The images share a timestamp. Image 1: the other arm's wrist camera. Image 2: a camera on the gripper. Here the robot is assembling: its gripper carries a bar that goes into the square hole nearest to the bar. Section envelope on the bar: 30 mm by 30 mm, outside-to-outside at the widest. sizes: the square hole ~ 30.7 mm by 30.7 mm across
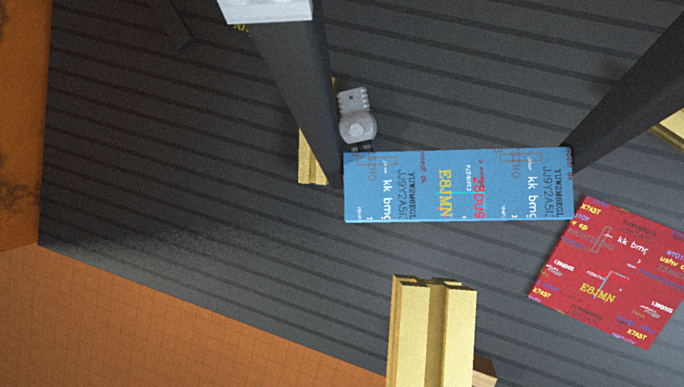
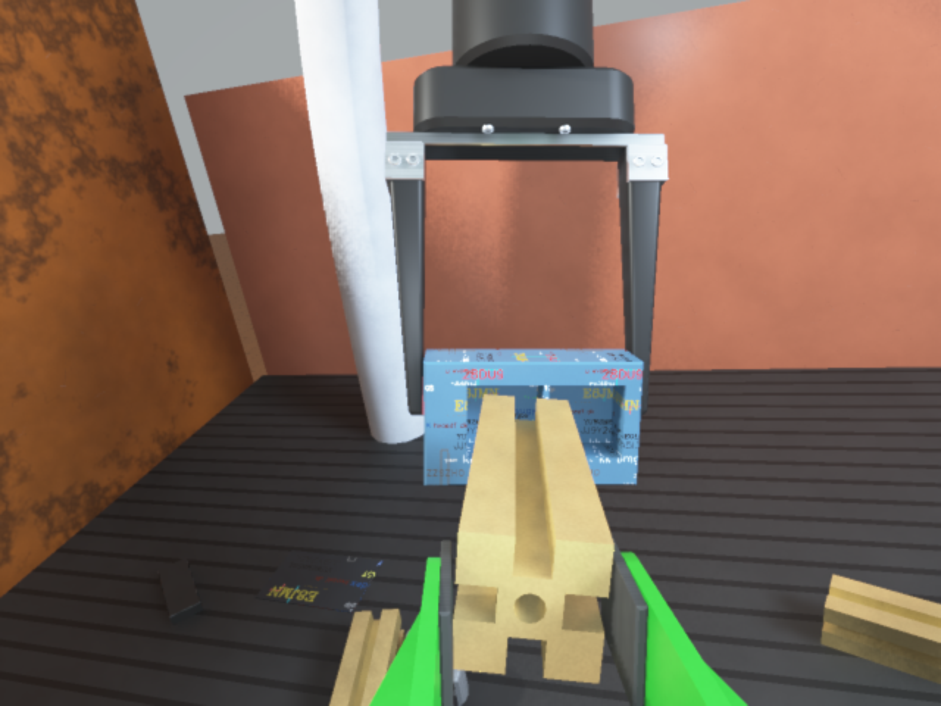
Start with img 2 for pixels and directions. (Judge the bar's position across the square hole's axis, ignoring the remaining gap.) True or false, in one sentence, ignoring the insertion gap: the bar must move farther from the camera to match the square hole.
True, it must move farther from the camera.
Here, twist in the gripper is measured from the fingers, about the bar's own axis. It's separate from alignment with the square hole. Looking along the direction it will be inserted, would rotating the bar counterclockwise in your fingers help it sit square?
Yes
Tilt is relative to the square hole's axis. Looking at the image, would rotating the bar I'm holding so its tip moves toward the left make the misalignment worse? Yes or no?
No
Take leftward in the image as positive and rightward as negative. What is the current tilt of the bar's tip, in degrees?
-5°
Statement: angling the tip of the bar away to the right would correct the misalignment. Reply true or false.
false
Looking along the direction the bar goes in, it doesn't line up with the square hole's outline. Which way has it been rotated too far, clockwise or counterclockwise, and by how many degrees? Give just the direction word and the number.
clockwise 3
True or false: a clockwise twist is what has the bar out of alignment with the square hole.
True
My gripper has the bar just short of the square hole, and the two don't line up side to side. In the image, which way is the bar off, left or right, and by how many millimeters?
Right, 4.9 mm
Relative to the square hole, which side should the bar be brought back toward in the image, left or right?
Left
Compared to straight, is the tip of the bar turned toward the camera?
No
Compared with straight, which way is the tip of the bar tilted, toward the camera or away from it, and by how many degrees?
Away from the camera, 2°
